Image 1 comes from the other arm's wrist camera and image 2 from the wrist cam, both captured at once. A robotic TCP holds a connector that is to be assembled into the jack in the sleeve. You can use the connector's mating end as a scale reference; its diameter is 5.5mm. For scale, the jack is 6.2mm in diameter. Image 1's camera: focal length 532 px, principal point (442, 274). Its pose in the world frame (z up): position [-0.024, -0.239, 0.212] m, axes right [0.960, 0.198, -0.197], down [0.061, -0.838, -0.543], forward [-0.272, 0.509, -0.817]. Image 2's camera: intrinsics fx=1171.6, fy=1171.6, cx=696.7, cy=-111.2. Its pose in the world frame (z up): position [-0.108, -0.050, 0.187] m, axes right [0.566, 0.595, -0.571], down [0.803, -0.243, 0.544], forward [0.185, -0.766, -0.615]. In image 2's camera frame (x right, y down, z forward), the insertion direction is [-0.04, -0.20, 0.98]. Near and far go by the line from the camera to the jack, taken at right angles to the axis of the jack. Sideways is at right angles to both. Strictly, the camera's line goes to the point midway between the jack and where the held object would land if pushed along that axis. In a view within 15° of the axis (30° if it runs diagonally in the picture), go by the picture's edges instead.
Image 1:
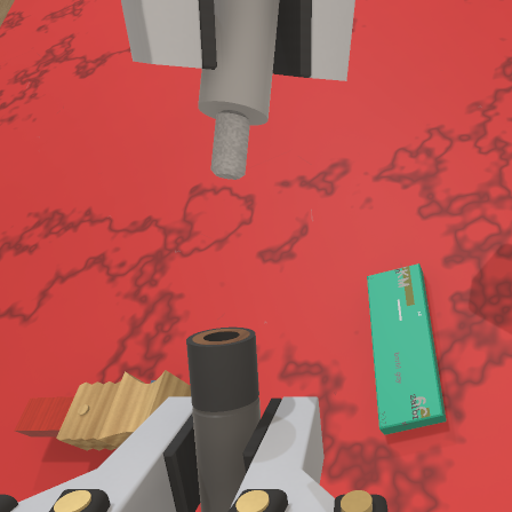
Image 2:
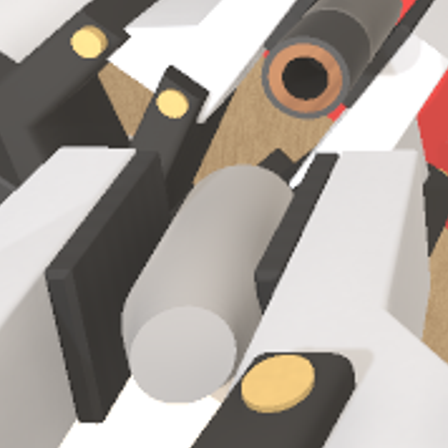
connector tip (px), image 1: (227, 176)
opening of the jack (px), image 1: (221, 336)
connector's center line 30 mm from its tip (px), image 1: (244, 8)
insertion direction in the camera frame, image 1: [-0.01, 0.98, 0.19]
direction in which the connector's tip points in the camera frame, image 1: [-0.07, 1.00, -0.07]
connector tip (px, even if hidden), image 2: (252, 189)
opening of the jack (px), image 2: (305, 78)
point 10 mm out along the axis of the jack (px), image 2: (282, 106)
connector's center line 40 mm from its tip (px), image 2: (191, 335)
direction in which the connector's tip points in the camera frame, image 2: [-0.25, -0.03, 0.97]
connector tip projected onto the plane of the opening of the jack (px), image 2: (323, 94)
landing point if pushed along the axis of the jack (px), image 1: (238, 337)
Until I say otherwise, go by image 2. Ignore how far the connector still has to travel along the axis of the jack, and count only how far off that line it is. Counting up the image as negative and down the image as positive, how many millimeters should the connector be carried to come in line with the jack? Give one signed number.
-2.3 mm
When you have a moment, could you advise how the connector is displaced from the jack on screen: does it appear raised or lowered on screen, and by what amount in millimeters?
Lowered, 2.3 mm
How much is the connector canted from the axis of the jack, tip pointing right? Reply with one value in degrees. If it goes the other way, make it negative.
-12.1
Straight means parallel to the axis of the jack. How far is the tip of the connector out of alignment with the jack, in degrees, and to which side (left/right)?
12.1 degrees, left
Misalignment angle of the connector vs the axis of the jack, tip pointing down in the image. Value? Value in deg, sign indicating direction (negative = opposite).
+9.1
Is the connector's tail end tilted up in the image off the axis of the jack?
yes
